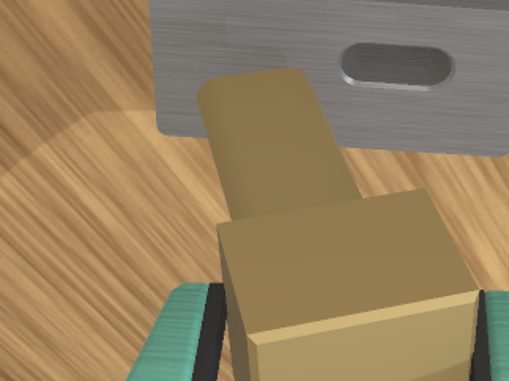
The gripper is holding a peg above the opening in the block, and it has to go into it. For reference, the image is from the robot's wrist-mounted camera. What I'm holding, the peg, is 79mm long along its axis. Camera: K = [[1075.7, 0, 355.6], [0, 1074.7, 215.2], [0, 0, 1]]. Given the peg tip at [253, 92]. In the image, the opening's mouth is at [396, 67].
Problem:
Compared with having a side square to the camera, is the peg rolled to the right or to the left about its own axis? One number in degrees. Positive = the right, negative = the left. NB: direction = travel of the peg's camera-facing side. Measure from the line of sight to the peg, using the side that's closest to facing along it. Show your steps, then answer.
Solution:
Across its tip, its midline runs from [197, 100] to [309, 84]
Square to the camera, that would run from [200, 111] to [307, 73]
So it's rolled about 14° to the right
Answer: 14

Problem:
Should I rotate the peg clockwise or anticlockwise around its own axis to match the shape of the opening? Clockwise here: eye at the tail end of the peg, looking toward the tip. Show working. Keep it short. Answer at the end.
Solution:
Across its tip, its midline runs from [197, 100] to [309, 84]
Matched to the opening, that would run from [197, 97] to [309, 87]
So it's rolled about 4° anticlockwise
Answer: clockwise

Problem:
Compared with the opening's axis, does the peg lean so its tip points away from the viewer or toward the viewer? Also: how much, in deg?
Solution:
6° away

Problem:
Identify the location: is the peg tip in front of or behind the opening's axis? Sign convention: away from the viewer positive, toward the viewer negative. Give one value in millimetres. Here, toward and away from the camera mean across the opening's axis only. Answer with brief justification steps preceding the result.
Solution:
Tip at [253, 92], opening at [396, 67]
Gap along the axis ≈ 11.2 mm
Pushed straight in, it lands at [258, 57]
Its miss has a component of 3.2 px toward the viewer
Scale that way ≈ 4.15 px/mm
Offset = 3.2 / 4.15 = 0.8 mm
Answer: -0.8

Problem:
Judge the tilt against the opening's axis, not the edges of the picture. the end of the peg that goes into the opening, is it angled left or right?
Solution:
left

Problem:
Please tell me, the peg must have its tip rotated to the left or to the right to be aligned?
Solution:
To the right.

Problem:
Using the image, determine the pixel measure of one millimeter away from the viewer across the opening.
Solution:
4.1

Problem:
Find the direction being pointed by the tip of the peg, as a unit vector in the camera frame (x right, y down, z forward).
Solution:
[-0.26, -0.60, 0.75]
